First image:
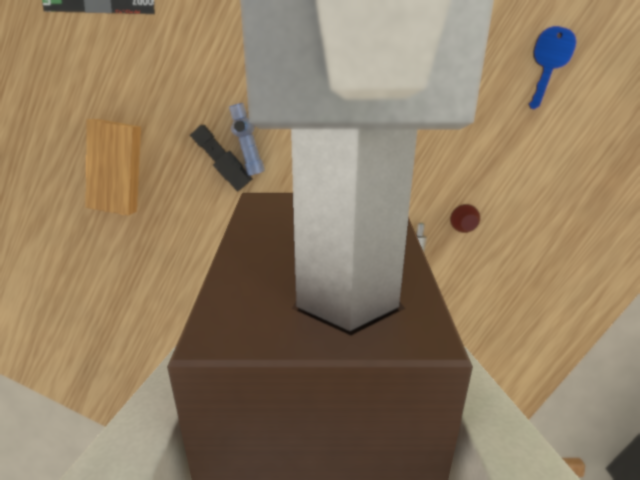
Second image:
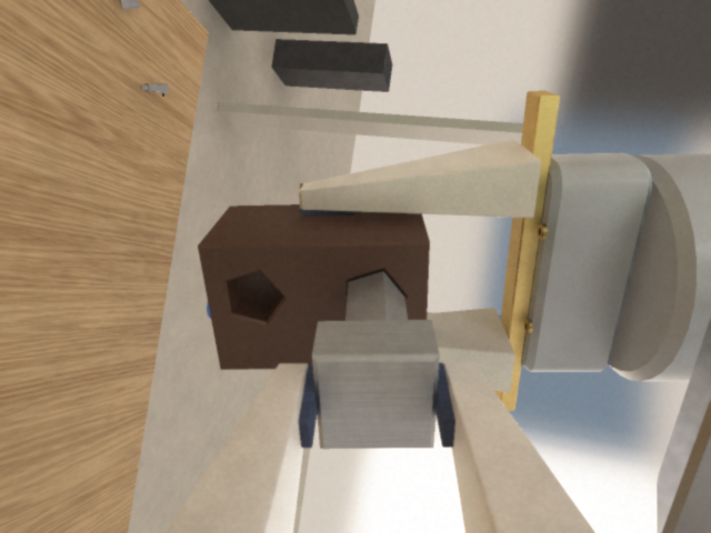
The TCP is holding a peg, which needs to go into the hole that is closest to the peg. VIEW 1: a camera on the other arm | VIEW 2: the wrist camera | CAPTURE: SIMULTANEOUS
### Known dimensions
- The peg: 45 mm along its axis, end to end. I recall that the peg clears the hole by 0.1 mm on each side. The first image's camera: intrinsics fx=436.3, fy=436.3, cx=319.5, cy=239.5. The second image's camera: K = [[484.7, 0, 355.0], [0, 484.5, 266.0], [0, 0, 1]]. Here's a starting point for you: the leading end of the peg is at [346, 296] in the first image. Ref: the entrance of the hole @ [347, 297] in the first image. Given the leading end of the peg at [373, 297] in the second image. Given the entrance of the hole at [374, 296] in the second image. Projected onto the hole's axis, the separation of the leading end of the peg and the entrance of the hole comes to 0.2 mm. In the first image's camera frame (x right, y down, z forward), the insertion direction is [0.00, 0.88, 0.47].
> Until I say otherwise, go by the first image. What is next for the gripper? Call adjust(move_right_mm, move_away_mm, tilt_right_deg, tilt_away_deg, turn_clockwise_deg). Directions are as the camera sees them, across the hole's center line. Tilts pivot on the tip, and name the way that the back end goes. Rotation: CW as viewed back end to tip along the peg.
adjust(0.1, 0.0, 0, 0, 0)
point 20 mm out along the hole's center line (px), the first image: [351, 186]
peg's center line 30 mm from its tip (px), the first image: [353, 117]
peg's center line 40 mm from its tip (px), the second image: [375, 389]
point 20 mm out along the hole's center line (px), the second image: [374, 336]
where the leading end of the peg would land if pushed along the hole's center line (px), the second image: [373, 297]
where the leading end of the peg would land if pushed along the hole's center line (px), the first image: [346, 297]
